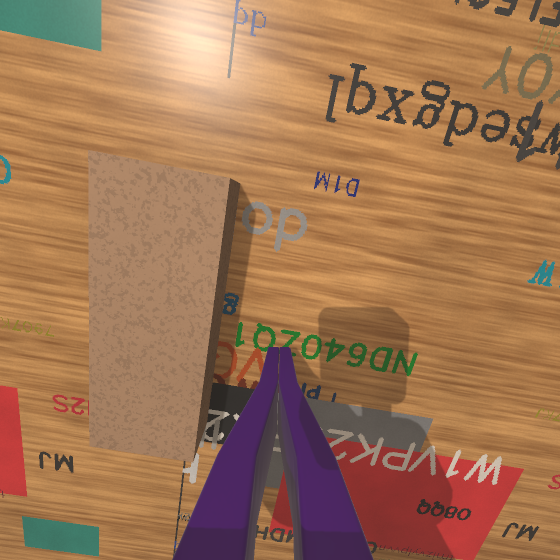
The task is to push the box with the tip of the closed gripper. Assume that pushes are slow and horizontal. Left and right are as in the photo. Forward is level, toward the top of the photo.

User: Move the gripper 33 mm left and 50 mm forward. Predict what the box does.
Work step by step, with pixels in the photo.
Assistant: The push goes from (278, 369) to (197, 261).
In the photo, it goes mostly up.
The center of mass is at (161, 319).
The push's line passes right of the center of mass.
Pushing up, right of the center of mass, turns it counterclockwise.
Answer: It slides, and turns counterclockwise by about 15° (seen from above).
